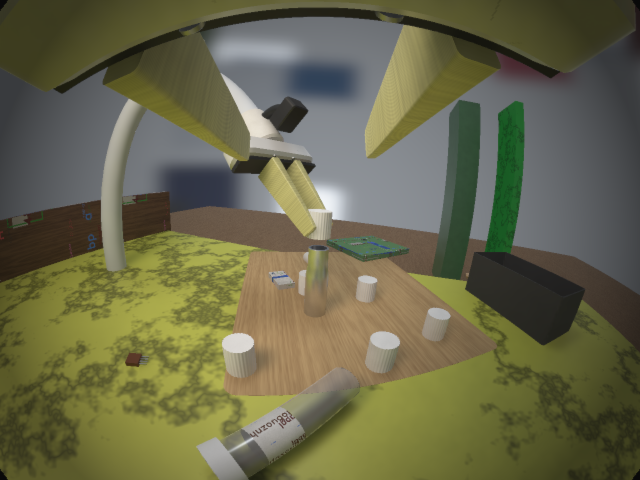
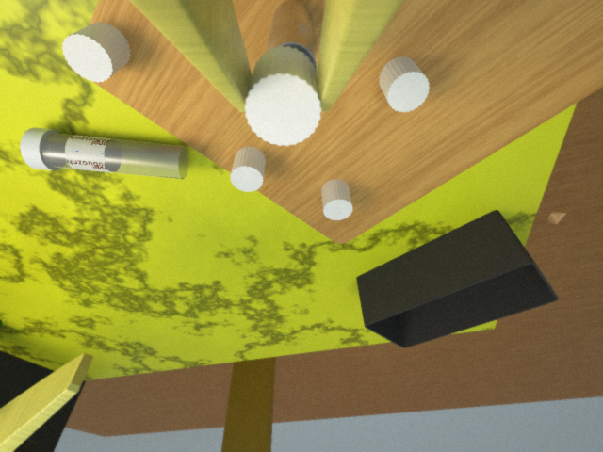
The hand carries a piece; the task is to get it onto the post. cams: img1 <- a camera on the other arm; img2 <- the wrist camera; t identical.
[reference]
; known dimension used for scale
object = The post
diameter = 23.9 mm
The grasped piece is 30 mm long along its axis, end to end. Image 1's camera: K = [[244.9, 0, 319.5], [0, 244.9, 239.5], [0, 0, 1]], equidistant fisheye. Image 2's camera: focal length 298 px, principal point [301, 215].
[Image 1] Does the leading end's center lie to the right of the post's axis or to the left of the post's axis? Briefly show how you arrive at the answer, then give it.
Leading end at [318, 236], post at [318, 247]
Gap along the axis ≈ 13.6 mm
Pushed straight on, it lands at [317, 248]
Its miss has a component of 1.6 px to the left
Scale that way ≈ 0.86 px/mm
Offset = 1.6 / 0.86 = 1.9 mm
Final answer: left

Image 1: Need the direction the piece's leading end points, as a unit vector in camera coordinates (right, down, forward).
[-0.08, 0.97, 0.25]

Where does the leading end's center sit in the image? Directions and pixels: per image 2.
[284, 81]

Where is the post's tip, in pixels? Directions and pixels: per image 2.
[291, 70]

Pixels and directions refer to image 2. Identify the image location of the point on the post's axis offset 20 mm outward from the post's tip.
[291, 87]

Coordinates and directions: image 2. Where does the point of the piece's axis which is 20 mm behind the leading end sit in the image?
[283, 101]

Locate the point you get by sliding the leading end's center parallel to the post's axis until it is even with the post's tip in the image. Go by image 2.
[285, 70]

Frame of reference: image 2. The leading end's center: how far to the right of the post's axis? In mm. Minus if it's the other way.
-2.9

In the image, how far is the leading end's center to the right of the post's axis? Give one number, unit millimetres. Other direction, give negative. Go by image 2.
-2.9
